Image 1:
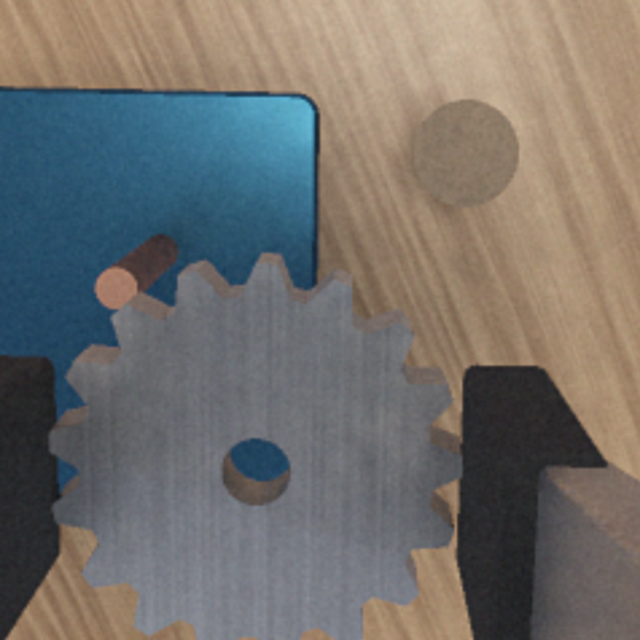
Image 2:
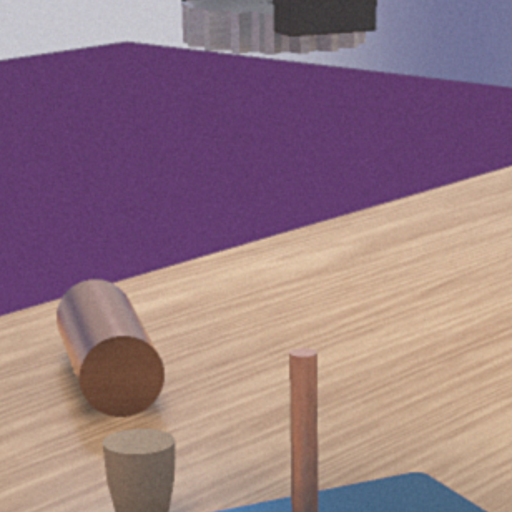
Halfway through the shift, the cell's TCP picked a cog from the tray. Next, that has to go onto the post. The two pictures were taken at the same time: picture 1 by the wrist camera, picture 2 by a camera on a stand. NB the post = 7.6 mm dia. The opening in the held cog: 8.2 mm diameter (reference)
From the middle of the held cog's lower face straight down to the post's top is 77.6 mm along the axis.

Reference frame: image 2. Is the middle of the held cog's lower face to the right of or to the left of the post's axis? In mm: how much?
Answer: Left, 6.6 mm
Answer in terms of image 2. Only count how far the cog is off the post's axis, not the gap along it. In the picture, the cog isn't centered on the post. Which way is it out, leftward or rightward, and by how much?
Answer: Leftward, 6.6 mm
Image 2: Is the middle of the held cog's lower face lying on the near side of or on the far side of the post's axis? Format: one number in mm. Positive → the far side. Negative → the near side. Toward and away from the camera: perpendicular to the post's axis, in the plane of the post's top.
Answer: 31.8
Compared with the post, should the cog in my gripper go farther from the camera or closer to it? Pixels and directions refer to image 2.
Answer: It should go closer to the camera.
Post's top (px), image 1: [116, 288]
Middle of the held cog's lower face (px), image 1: [262, 449]
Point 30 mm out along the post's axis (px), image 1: [83, 316]
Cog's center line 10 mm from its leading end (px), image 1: [256, 471]
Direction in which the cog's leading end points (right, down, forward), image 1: [-0.01, -0.24, 0.97]
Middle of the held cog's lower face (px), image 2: [274, 41]
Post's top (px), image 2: [303, 352]
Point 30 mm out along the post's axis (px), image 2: [302, 243]
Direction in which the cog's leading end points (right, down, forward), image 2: [-0.01, 0.92, 0.38]
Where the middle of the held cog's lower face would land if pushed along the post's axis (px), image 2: [279, 319]
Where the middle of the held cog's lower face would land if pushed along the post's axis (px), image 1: [291, 337]
